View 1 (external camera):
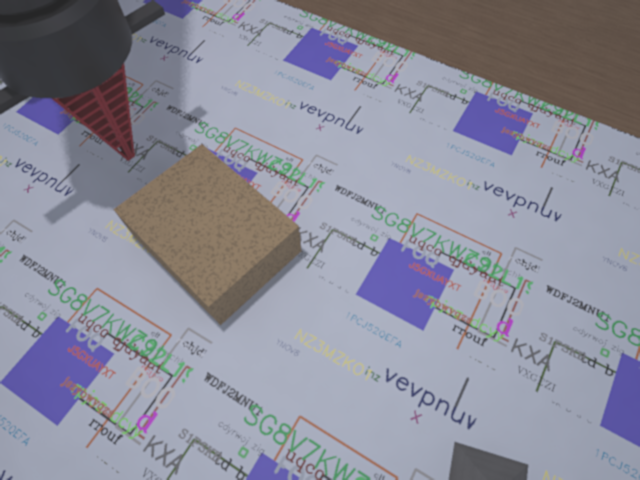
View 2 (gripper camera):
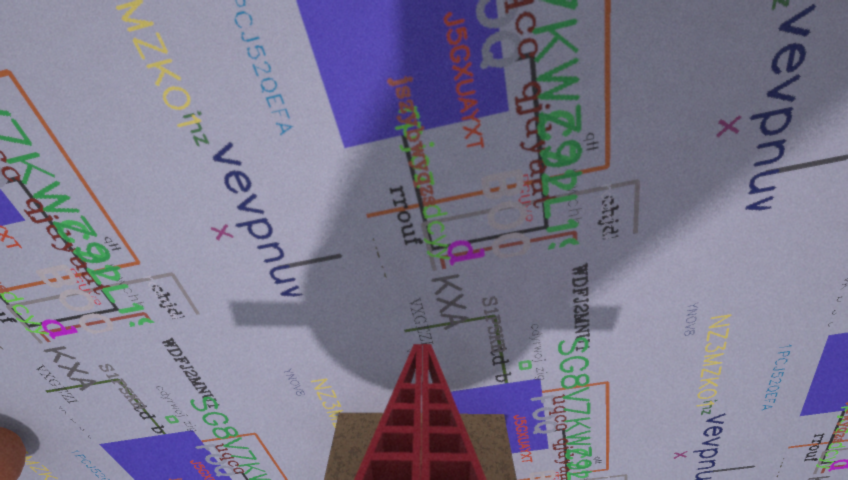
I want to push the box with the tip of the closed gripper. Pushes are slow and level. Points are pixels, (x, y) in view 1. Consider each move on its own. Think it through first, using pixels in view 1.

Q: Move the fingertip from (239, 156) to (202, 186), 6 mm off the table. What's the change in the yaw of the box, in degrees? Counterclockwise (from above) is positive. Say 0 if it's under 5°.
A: Center of mass: (210, 231)
Looking along the push, its line passes 40 mm right of the center of mass.
Pushing on the right turns it counterclockwise.
Answer: 17

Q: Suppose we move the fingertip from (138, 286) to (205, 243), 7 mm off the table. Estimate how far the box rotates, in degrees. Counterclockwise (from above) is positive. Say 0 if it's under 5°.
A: Center of mass: (210, 231)
The line of the push goes through the center of mass.
That leaves almost no lever to turn it.
Answer: 0

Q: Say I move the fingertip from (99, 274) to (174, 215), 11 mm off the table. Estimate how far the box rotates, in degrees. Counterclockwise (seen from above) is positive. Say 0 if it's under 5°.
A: Center of mass: (210, 231)
Looking along the push, its line passes 32 mm left of the center of mass.
Pushing on the left turns it clockwise.
Answer: -26

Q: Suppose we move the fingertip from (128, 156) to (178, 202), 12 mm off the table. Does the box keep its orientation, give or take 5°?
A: Center of mass: (210, 231)
The line of the push goes through the center of mass.
That leaves almost no lever to turn it.
Answer: Yes

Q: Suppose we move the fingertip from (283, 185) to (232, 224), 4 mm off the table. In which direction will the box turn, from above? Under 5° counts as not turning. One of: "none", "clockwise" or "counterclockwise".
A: Center of mass: (210, 231)
Looking along the push, its line passes 2 mm right of the center of mass.
That leaves almost no lever to turn it.
Answer: none
